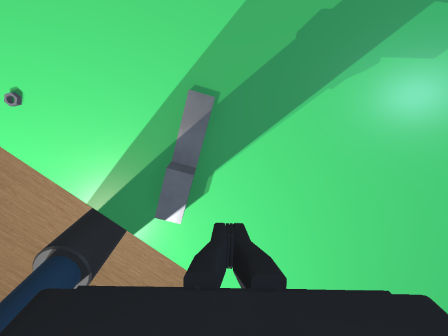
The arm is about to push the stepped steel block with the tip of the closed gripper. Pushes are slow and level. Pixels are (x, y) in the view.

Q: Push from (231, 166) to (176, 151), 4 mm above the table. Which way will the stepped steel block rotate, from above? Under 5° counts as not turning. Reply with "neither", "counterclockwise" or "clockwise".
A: counterclockwise

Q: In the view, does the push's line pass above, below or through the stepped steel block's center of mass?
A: Above it

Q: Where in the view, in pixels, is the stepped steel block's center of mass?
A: (180, 175)

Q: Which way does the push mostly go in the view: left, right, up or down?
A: left
